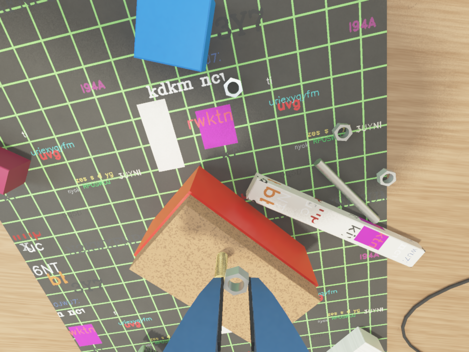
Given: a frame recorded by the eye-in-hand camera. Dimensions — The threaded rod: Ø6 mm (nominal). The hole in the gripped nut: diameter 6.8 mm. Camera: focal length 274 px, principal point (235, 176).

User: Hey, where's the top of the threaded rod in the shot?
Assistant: (220, 280)

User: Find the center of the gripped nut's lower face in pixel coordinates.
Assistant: (236, 276)

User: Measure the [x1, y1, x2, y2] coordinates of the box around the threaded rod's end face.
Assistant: [214, 275, 226, 285]

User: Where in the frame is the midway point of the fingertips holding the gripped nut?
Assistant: (235, 281)

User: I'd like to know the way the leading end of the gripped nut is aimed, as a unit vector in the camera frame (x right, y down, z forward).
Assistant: [0.02, -0.31, 0.95]

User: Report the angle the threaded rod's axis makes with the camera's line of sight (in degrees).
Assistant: 43.2

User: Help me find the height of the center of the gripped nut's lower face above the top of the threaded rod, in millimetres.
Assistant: 8.9

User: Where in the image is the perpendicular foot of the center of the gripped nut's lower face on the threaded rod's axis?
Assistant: (219, 295)

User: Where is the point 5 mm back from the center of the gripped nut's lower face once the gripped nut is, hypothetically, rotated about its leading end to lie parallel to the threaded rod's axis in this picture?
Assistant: (236, 285)

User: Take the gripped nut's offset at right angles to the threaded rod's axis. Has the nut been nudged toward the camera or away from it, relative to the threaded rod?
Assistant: Toward it

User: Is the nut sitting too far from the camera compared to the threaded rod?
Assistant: No

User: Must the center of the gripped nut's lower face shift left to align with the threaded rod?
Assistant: Yes

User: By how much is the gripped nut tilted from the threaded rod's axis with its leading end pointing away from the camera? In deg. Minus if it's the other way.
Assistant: 4.2
